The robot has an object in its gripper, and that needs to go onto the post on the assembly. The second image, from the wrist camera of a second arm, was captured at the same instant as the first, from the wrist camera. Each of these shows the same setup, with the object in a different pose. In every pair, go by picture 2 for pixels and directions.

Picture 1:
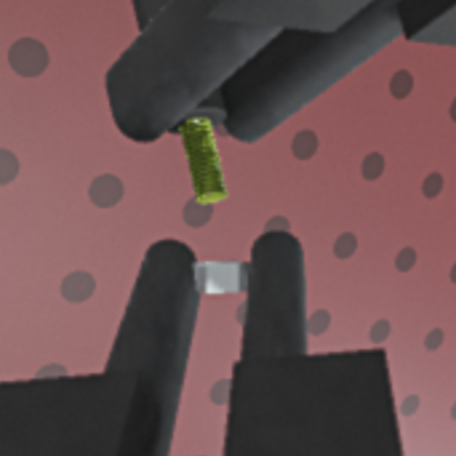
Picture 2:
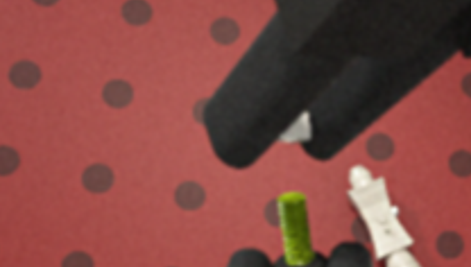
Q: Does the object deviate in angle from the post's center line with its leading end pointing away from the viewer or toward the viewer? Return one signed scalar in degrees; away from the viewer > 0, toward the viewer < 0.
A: -18
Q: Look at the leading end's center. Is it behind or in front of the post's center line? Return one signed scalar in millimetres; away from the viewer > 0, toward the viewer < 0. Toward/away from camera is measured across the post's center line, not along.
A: 1.2
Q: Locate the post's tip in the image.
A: (291, 197)
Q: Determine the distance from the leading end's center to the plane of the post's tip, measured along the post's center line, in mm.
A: 11.7 mm

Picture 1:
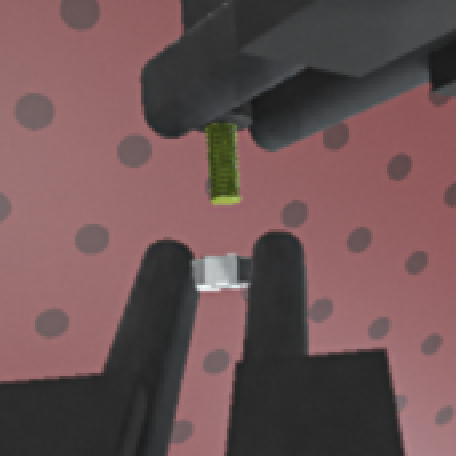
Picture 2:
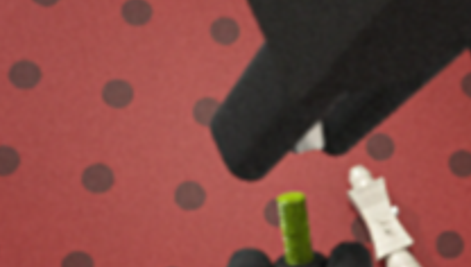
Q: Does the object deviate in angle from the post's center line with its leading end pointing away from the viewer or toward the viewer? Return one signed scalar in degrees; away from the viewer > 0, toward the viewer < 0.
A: -2
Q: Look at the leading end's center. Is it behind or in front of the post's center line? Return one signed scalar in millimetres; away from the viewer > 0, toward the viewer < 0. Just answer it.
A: -2.8
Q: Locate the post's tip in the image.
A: (291, 197)
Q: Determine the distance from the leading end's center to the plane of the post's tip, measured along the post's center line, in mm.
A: 11.3 mm
